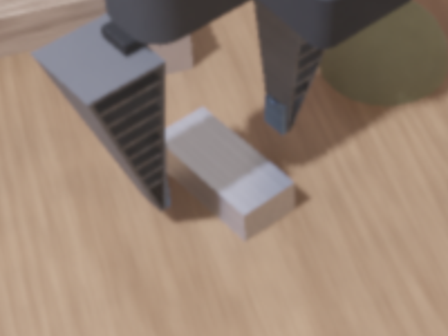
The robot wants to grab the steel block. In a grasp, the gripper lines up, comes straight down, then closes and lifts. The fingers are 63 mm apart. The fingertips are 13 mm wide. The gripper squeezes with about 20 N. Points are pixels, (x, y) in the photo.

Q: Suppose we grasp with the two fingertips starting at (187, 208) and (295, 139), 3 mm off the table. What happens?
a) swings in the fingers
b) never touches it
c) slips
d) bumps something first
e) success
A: e
